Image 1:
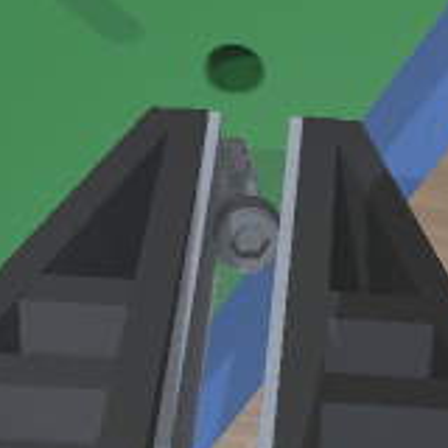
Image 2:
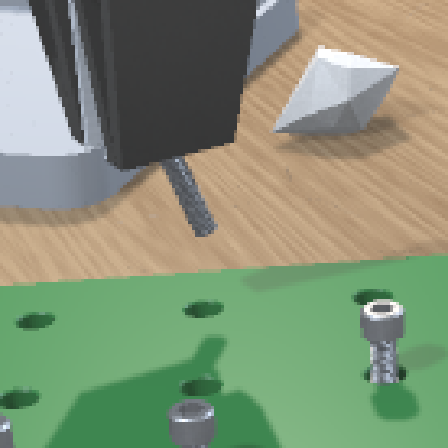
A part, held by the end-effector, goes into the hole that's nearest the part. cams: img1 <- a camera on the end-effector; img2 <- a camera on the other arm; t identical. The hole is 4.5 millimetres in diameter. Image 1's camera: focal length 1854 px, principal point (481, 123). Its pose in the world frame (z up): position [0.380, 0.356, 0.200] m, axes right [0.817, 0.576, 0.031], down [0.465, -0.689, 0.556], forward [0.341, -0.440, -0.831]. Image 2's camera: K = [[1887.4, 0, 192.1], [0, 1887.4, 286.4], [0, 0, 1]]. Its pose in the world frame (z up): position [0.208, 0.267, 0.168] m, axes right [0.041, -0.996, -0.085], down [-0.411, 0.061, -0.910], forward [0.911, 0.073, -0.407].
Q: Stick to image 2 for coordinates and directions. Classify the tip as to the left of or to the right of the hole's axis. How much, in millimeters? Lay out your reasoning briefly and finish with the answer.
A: Tip at (206, 231), hole at (203, 308)
Gap along the axis ≈ 9.4 mm
Pushed straight in, it lands at (212, 303)
Its miss has a component of 10.0 px to the right
Scale that way ≈ 8.32 px/mm
Offset = 10.0 / 8.32 = 1.2 mm
=> Right, 1.2 mm
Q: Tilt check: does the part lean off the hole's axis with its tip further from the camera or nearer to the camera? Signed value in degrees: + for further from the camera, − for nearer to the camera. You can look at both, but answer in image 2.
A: 1
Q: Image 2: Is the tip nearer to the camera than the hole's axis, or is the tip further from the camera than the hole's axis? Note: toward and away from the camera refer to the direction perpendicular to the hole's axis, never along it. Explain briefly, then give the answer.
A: Image 2: tip at (206, 231), hole at (203, 308)
Image 1: tip at (231, 154), hole at (233, 70)
Let g be the gap along the axis, d the offset away from image 2's camera, and s the offset to the right in image 2
s ≈ 1.2 mm
In image 2 it looks 9.1 mm out along the axis: 0.91 g + 0.42 d = 9.1
In image 1 it looks 0.8 mm across the axis (right is positive): 0.94 d - 0.34 s = 0.8
Solving: g = 9.4 mm, d = 1.3 mm
=> Further
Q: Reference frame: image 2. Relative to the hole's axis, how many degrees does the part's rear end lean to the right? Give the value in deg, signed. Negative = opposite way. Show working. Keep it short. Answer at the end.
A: Tip at (206, 231)
10 mm back along its center line: (171, 159)
If it were straight, that would be at (199, 152)
The difference has a component of 28.3 px to the left
At about 8.6 px/mm, that's 28.3 / 8.6 = 3.3 mm
Its rear end leans asin(3.3 / 10) = 19° that way, so its tip points to the right
=> -19
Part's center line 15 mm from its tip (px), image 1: (245, 220)
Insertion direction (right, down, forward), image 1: [-0.03, -0.56, 0.83]
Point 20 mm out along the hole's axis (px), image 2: (188, 152)
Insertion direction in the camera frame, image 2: [0.08, 0.91, 0.41]
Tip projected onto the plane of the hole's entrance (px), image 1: (240, 87)
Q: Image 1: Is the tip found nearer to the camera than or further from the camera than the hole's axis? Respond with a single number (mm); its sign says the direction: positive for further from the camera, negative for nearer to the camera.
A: 1.6
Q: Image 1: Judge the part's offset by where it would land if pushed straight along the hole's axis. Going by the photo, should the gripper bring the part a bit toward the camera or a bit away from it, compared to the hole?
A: A bit toward the camera, 1.6 mm.
